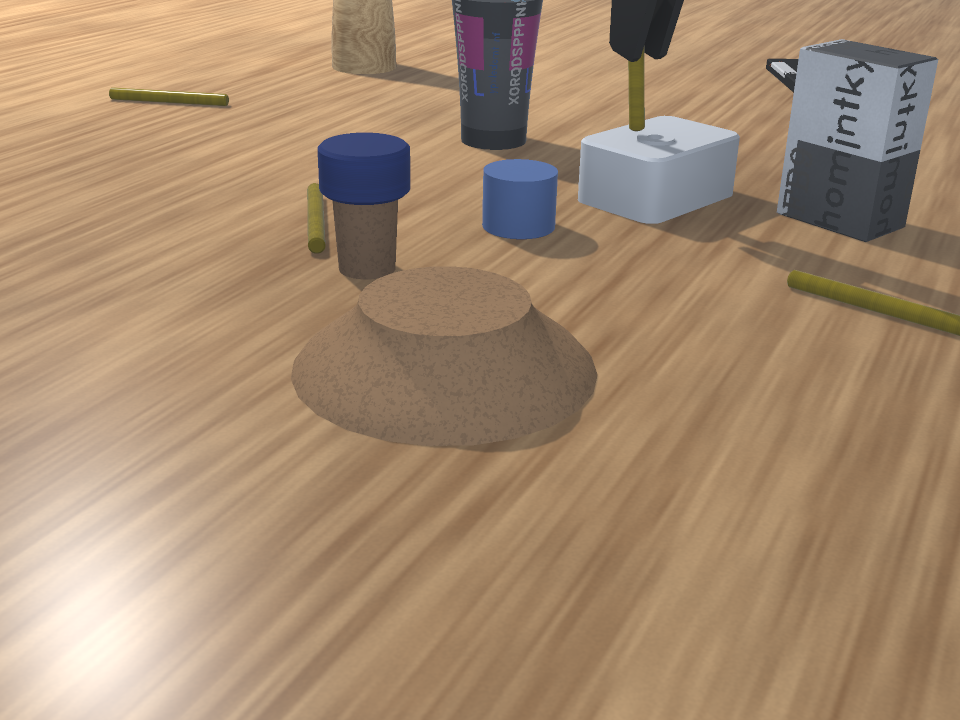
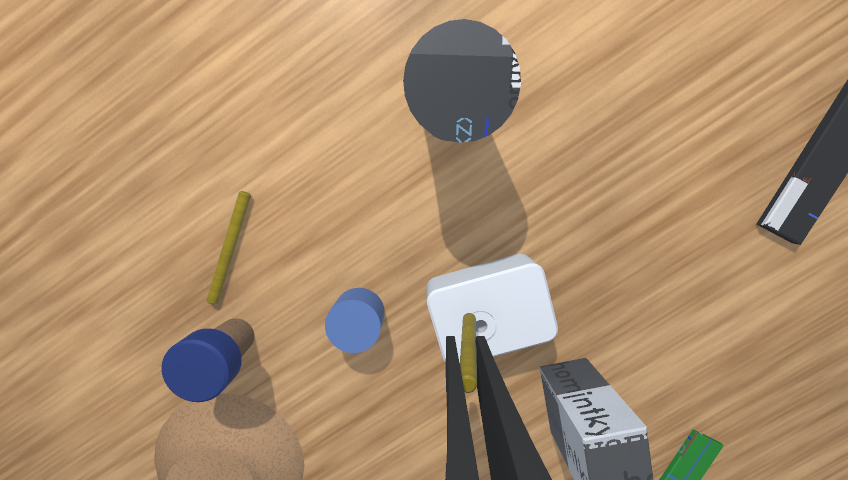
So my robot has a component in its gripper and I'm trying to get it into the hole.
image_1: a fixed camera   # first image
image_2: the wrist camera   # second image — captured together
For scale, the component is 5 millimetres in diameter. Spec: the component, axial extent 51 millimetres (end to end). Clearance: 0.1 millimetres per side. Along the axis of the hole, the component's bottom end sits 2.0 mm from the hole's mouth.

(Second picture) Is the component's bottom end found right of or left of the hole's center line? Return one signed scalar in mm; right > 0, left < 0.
-3.2

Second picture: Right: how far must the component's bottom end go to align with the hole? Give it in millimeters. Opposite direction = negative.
3.2

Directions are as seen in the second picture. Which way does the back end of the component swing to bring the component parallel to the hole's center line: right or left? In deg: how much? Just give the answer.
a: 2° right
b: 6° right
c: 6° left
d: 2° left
b

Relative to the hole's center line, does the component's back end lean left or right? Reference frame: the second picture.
left

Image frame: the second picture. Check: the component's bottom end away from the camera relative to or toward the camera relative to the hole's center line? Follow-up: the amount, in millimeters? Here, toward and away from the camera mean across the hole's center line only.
toward, 5.3 mm

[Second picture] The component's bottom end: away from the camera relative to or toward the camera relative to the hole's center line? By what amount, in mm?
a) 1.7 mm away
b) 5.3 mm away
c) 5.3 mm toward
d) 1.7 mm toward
c
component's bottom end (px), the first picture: [637, 129]
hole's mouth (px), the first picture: [655, 136]
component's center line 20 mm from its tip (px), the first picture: [636, 67]
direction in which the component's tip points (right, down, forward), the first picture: [0.08, 0.86, 0.50]
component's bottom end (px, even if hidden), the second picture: [469, 318]
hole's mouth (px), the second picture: [480, 326]
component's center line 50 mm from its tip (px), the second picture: [467, 383]
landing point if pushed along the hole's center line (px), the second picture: [468, 316]
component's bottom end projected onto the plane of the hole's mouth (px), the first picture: [636, 135]
